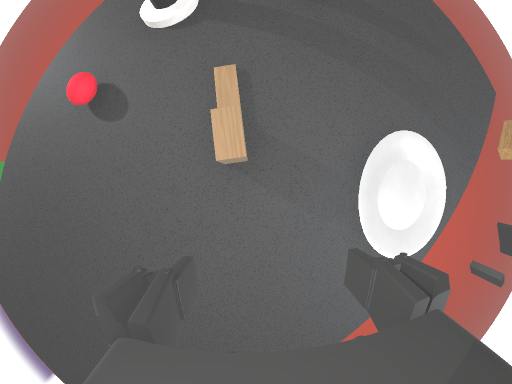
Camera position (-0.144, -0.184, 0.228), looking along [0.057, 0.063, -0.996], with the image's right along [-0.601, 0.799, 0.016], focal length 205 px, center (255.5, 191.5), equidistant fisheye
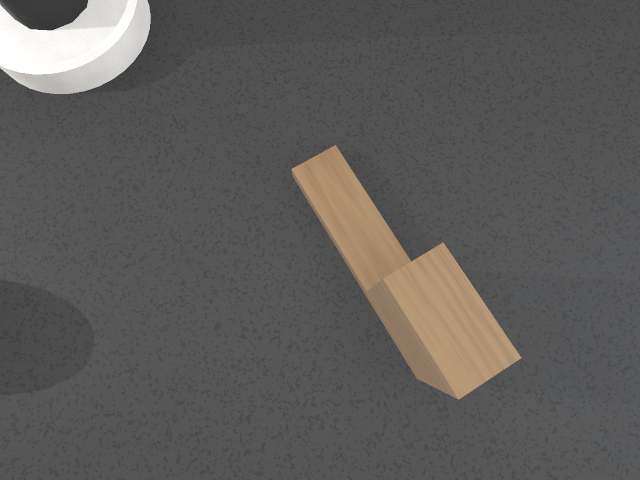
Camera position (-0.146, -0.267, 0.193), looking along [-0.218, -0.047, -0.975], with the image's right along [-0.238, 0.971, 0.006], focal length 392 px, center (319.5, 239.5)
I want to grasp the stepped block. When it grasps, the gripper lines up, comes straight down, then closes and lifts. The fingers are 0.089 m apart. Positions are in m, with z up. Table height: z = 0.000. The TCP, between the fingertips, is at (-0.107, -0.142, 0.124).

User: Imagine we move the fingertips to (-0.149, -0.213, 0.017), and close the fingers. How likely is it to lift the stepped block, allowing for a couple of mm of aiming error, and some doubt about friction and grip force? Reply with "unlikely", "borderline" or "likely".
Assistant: likely

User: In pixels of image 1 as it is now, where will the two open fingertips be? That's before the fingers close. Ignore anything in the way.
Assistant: (191, 156) and (275, 153)

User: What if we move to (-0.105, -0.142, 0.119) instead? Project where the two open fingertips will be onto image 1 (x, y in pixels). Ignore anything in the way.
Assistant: (196, 272) and (341, 265)

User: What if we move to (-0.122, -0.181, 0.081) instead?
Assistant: (180, 203) and (299, 200)

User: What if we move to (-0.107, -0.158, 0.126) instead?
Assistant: (171, 259) and (329, 255)

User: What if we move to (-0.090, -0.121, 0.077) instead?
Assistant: (220, 276) and (326, 270)

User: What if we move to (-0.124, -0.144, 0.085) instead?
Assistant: (219, 232) and (337, 227)

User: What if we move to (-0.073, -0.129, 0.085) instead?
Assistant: (200, 289) and (309, 286)

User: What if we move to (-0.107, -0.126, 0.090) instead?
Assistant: (224, 265) and (340, 258)

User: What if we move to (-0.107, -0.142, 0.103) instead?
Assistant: (203, 261) and (334, 255)
